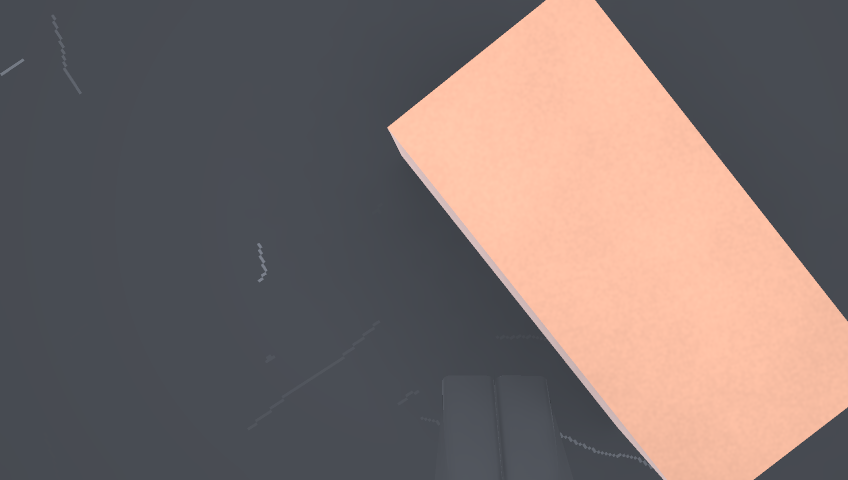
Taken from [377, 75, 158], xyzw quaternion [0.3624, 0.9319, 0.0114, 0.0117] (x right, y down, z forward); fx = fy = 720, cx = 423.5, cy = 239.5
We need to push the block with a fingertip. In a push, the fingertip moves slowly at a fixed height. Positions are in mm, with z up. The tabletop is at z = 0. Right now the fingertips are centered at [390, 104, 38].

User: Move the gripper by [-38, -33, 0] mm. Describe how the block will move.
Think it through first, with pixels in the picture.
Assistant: The push goes from [492, 398] to [528, 95].
In the picture, it goes mostly up.
The center of mass is at [600, 245]. Projected to the push's height, it's at [619, 248].
The push's line passes left of the center of mass.
Pushing up, left of the center of mass, turns it clockwise.
Answer: It slides, and turns clockwise by about 30° (seen from above).
